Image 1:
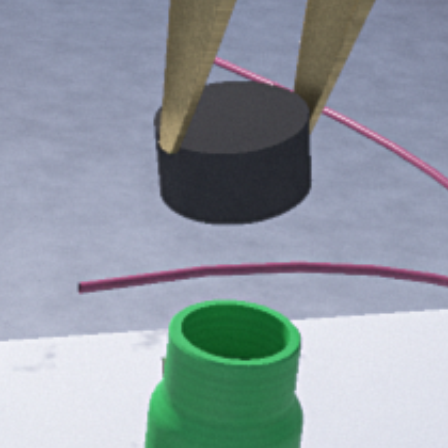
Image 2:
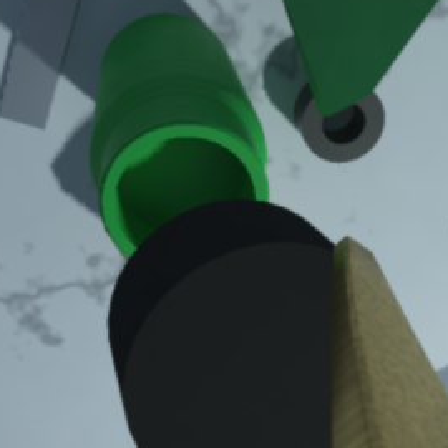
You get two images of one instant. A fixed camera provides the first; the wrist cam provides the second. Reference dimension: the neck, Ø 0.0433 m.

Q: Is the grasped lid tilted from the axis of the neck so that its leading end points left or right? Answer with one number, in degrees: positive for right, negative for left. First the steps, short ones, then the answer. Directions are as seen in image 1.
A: Leading end at [235, 185]
20 mm back along its center line: [232, 129]
If it were straight, that would be at [242, 126]
The difference has a component of 10.0 px left
At about 3.23 px/mm, that's 10.0 / 3.23 = 3.1 mm
Its back end leans asin(3.1 / 20) = 9° that way, so its leading end points right
Final answer: +9
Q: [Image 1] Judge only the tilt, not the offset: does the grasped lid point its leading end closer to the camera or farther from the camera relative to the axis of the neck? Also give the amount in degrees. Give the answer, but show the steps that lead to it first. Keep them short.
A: Leading end at [235, 185]
20 mm back along its center line: [232, 129]
If it were straight, that would be at [242, 126]
The difference has a component of 2.8 px closer to the camera
At about 1.21 px/mm, that's 2.8 / 1.21 = 2.3 mm
Its back end leans asin(2.3 / 20) = 7° that way, so its leading end points farther from the camera
Final answer: Farther, 7 degrees
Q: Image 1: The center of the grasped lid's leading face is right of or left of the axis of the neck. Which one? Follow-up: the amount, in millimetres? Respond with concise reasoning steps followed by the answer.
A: Leading end at [235, 185], neck at [235, 331]
Gap along the axis ≈ 49.5 mm
Pushed straight on, it lands at [219, 325]
Its miss has a component of 16.4 px left
Scale that way ≈ 3.1 px/mm
Offset = 16.4 / 3.1 = 5.3 mm
Final answer: Left, 5.3 mm
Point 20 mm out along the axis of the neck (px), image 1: [242, 275]
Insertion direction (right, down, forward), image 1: [-0.11, 0.95, 0.28]
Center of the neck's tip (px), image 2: [185, 202]
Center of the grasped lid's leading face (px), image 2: [231, 315]
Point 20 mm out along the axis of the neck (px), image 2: [191, 239]
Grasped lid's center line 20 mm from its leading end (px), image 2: [260, 364]
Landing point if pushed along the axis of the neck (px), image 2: [208, 207]
